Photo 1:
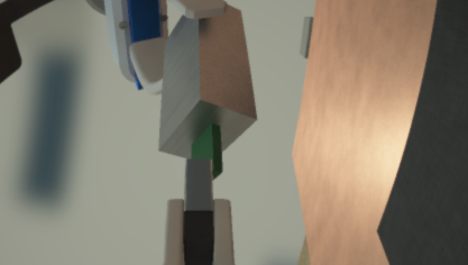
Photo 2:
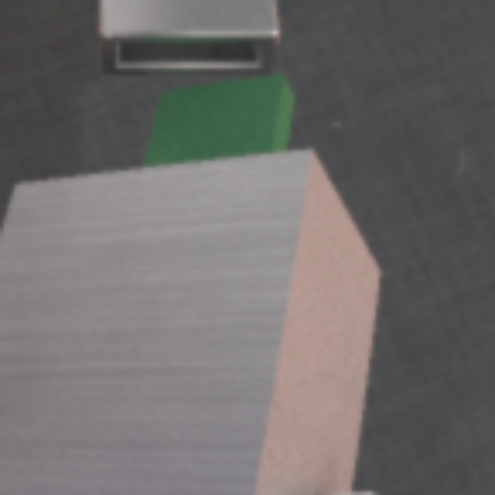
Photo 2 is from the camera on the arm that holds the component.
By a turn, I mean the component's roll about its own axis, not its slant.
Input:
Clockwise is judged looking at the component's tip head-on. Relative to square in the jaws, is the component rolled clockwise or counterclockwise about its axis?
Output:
clockwise
